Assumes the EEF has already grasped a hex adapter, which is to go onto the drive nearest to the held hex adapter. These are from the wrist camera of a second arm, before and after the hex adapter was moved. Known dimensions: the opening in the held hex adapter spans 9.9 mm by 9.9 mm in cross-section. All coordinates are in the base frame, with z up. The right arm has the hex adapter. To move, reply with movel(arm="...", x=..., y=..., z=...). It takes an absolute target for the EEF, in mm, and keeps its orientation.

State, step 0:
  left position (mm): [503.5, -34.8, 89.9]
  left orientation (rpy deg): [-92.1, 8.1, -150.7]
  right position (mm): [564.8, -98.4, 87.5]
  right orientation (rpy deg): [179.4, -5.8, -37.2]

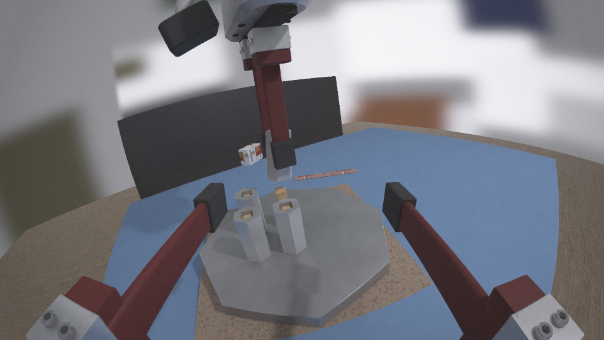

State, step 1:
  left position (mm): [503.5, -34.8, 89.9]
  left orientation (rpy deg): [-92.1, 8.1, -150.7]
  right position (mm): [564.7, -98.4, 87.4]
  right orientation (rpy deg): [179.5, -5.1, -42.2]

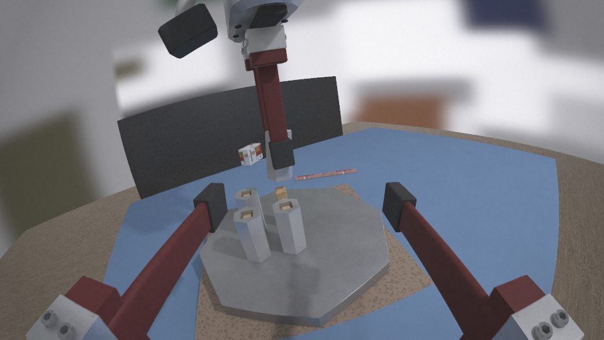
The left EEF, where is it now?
[503.5, -34.8, 89.9]

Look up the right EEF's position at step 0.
[564.8, -98.4, 87.5]

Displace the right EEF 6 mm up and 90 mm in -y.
movel(arm="right", x=564.7, y=-188.4, z=93.4)
